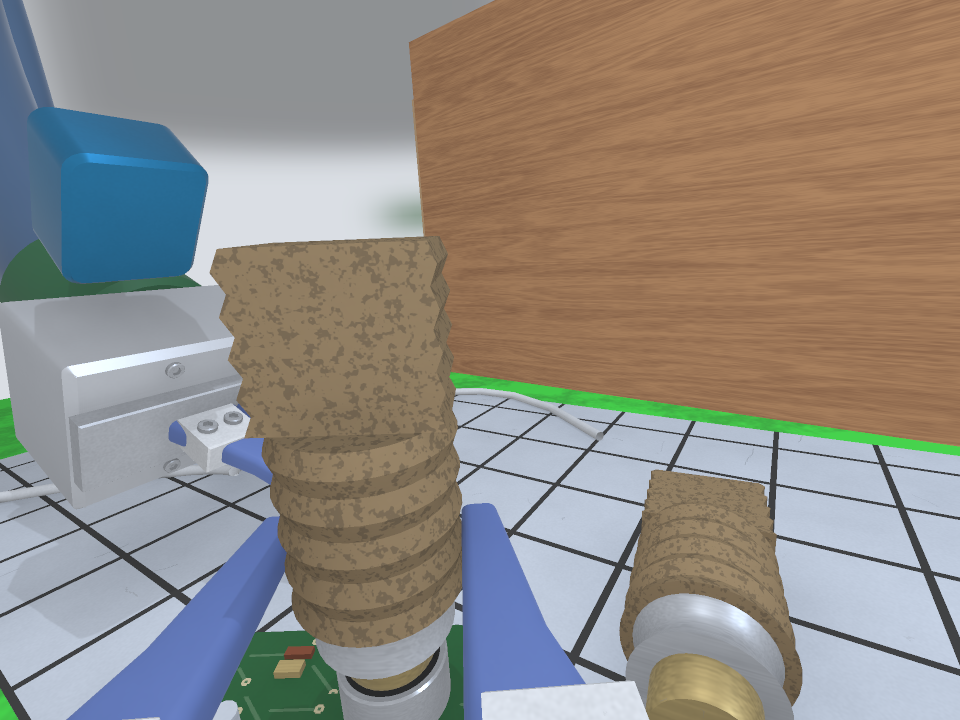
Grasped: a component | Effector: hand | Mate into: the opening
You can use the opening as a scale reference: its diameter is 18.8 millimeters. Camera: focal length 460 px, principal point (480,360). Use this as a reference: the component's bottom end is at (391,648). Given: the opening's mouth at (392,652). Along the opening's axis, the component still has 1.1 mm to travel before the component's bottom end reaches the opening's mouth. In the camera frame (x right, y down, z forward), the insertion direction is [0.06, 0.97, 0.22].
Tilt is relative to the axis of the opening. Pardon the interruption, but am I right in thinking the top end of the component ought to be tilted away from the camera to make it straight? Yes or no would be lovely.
Yes
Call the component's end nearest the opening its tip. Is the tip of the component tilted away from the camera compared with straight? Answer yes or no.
yes
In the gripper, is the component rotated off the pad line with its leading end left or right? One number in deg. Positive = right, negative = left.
0
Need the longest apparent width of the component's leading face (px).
92
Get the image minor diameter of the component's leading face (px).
72
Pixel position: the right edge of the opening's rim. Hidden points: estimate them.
(439,639)
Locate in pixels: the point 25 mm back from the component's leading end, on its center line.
(377,541)
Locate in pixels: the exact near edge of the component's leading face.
(396,688)
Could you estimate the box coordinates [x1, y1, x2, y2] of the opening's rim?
[343, 615, 440, 696]
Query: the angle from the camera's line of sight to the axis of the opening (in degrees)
46
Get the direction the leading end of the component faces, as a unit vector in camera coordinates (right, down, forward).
[0.04, 0.96, 0.29]
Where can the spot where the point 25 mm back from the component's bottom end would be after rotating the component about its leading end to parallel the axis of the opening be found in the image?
(377,535)
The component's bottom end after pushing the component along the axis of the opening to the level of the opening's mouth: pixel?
(391,653)
